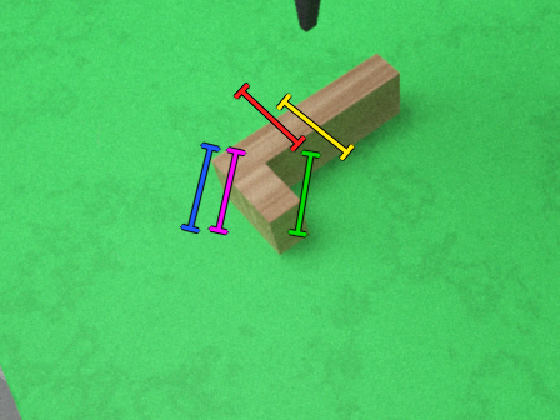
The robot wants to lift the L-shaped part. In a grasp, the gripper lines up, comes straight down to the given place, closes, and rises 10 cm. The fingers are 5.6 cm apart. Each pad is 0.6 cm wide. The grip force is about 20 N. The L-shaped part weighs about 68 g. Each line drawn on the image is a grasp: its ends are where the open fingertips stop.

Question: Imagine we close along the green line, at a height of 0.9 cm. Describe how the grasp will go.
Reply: A finger hits the L-shaped part on the way in.
